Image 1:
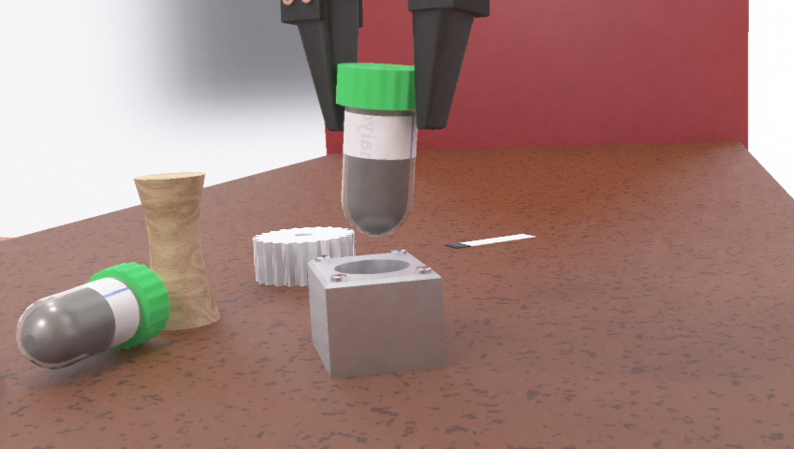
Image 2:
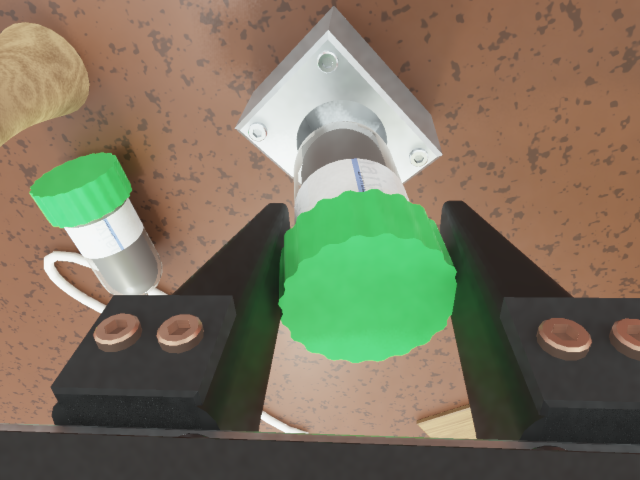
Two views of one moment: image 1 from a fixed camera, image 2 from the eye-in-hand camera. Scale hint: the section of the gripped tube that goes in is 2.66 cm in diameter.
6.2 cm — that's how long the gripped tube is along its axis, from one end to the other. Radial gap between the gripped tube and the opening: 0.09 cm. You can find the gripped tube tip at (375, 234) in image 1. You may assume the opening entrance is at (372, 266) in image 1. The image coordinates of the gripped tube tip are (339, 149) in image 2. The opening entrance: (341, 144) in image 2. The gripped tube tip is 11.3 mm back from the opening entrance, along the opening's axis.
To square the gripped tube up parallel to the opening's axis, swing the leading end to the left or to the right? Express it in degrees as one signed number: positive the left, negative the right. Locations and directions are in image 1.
-6
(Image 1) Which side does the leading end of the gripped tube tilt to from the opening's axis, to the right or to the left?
left
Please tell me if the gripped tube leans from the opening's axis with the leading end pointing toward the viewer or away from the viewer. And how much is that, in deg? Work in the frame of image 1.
away, 5°
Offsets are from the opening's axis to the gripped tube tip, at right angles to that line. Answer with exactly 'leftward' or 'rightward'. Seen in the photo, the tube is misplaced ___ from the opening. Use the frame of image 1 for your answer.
rightward
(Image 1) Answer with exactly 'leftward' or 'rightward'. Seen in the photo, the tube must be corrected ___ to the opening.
leftward
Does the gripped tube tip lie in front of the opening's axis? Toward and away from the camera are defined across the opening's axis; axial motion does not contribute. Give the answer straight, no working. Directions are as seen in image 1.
no
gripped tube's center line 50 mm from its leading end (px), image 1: (382, 100)
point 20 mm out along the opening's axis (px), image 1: (369, 213)
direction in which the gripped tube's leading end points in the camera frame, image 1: [-0.05, 0.97, 0.22]
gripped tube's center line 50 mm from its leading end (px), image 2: (361, 262)
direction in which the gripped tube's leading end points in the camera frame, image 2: [-0.06, -0.61, 0.79]
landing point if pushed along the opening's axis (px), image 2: (340, 132)
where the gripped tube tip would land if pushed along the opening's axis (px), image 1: (377, 264)
